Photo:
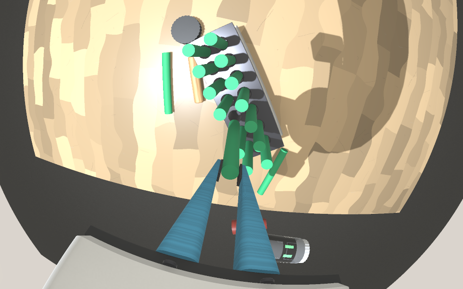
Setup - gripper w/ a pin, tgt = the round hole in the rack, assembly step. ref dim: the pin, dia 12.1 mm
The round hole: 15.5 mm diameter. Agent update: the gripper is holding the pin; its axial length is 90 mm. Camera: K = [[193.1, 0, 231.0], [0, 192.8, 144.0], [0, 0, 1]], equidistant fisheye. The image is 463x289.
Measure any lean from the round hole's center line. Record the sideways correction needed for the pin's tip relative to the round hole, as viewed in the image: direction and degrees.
Right, 3.5°
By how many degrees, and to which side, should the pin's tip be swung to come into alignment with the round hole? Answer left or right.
3.5 degrees, right
